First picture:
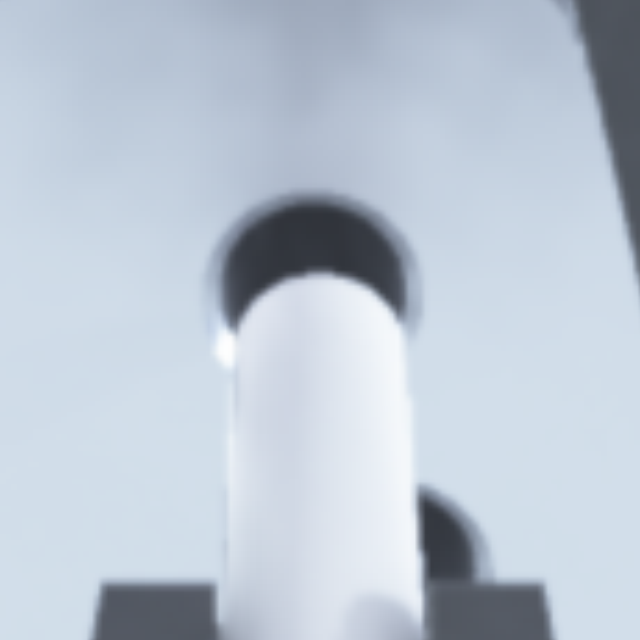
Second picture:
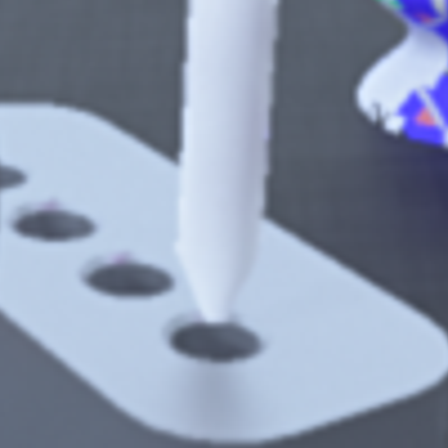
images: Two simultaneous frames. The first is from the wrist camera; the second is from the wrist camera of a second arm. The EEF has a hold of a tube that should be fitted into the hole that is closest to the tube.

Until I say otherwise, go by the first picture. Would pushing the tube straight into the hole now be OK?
Yes. It's lined up and straight, so guide it straight in.
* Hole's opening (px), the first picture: (312, 297)
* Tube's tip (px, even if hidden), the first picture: (318, 308)
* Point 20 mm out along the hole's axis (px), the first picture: (312, 432)
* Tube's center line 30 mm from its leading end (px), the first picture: (320, 526)
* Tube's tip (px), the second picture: (214, 318)
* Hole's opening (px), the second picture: (216, 335)
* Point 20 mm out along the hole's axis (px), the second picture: (227, 154)
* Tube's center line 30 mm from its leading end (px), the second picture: (231, 40)
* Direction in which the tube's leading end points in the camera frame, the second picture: [-0.06, 0.95, 0.32]
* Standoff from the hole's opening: 2.0 mm
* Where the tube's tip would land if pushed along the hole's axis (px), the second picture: (213, 335)
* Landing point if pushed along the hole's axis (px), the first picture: (318, 296)
